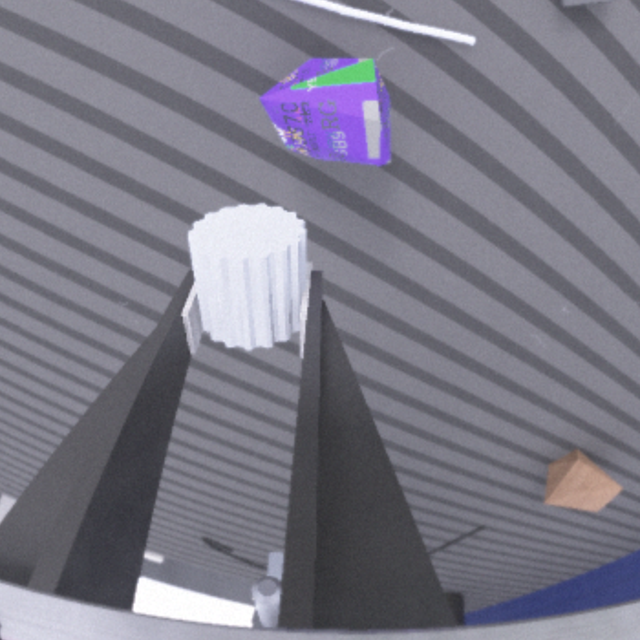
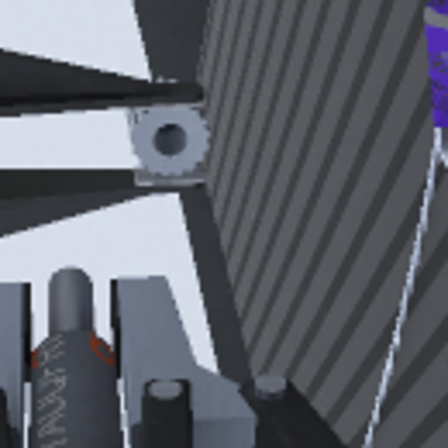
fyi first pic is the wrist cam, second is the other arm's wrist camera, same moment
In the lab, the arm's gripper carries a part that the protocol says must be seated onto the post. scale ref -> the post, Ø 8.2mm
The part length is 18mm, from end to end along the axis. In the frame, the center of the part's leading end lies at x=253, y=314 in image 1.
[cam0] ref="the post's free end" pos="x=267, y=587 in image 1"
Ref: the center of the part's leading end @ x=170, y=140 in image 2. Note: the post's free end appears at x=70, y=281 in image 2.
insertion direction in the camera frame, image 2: [-0.01, 0.42, -0.91]
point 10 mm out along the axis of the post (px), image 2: x=69, y=255

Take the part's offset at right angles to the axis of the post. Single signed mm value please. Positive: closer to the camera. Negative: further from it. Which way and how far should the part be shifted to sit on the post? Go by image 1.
25.1

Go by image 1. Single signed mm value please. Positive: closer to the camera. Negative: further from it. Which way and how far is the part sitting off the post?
-25.1
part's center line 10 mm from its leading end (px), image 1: x=249, y=268

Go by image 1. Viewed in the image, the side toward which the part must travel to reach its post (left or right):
Left

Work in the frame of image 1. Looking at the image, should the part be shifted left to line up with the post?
Yes
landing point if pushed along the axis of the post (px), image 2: x=207, y=276
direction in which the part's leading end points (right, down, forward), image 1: [-0.01, 0.80, 0.60]
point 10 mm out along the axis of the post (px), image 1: x=263, y=572
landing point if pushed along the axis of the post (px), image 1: x=274, y=503
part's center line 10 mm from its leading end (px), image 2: x=166, y=124
